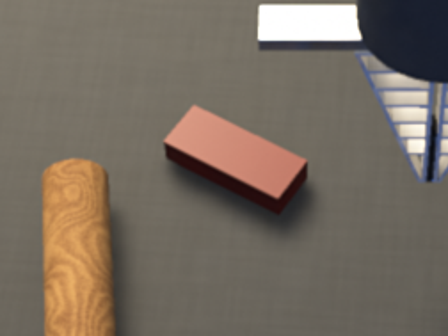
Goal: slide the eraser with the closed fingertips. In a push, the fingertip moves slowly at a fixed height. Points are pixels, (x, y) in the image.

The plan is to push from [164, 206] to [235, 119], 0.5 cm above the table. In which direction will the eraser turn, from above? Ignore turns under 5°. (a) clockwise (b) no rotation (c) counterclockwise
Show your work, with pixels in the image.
In the image, it goes mostly up.
The center of mass is at [235, 159].
The push's line passes left of the center of mass.
Pushing up, left of the center of mass, turns it clockwise.
Answer: a
